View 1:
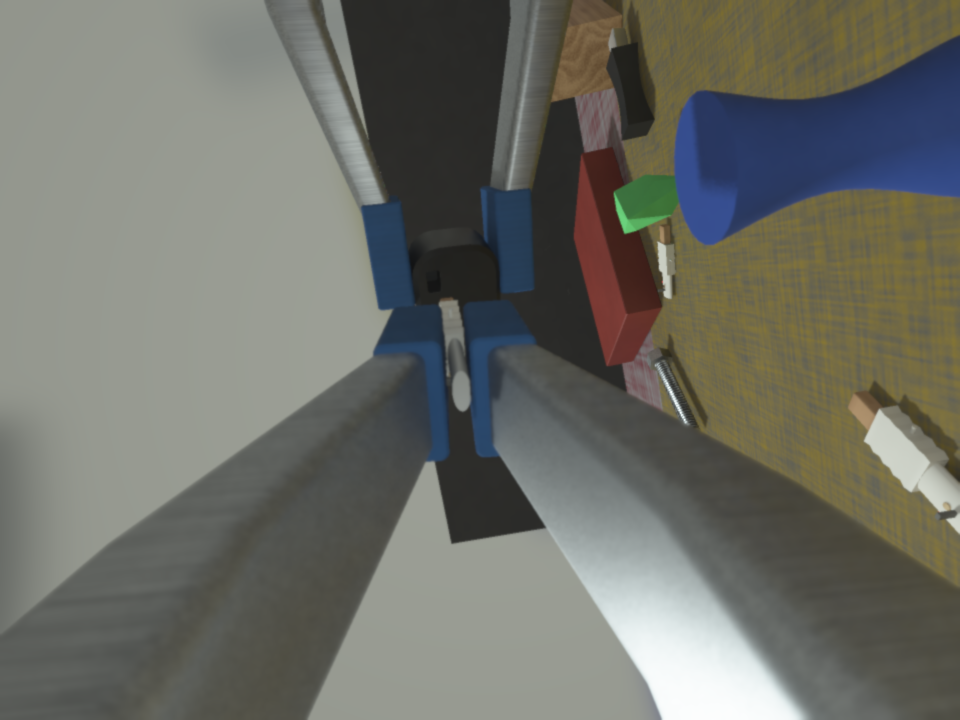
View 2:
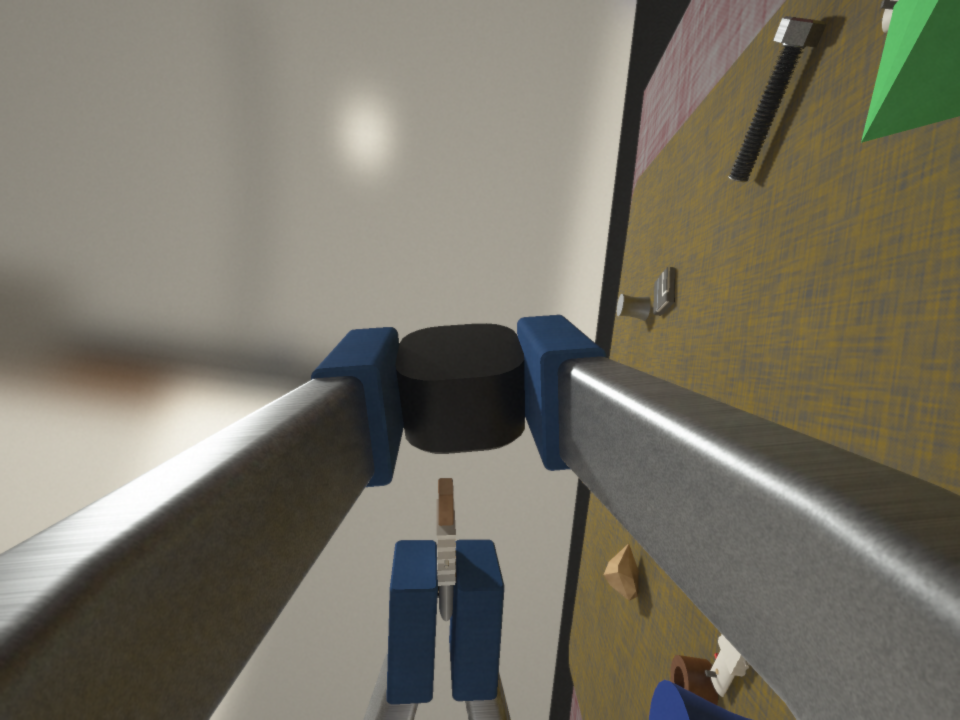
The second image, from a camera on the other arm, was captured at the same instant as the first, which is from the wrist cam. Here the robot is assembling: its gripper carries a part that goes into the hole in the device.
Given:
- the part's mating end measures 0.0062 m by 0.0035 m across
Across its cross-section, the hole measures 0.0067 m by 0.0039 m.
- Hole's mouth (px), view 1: [433, 282]
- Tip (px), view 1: [447, 308]
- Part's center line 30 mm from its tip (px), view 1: [458, 370]
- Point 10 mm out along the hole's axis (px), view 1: [438, 296]
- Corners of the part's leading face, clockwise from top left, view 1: [439, 298], [453, 296], [454, 318], [441, 319]
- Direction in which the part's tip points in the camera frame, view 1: [-0.14, -0.51, 0.85]
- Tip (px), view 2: [445, 486]
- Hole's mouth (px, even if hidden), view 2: [433, 433]
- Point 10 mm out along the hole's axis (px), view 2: [437, 470]
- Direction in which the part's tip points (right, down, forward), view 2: [0.03, -0.92, -0.39]
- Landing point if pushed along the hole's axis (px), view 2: [440, 429]
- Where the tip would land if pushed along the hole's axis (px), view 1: [439, 285]

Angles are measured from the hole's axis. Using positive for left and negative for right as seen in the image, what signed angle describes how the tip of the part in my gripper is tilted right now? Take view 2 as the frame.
-5°

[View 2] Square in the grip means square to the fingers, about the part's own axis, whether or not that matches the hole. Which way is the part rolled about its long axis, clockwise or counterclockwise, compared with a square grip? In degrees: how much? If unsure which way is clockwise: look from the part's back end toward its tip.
0°

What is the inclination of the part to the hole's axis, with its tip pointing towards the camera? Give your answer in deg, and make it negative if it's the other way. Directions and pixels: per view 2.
-1

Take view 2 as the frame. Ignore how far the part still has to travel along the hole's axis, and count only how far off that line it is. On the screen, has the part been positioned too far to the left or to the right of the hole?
It has been positioned too far to the right.

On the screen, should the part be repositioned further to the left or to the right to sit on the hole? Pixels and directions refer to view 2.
It should be repositioned further to the left.

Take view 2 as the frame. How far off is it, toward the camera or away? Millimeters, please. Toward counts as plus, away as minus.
-1 mm

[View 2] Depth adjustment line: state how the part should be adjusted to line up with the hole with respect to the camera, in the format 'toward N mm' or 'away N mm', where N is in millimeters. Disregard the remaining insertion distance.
toward 1 mm

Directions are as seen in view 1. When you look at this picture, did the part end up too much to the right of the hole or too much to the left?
right

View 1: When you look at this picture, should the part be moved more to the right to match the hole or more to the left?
left
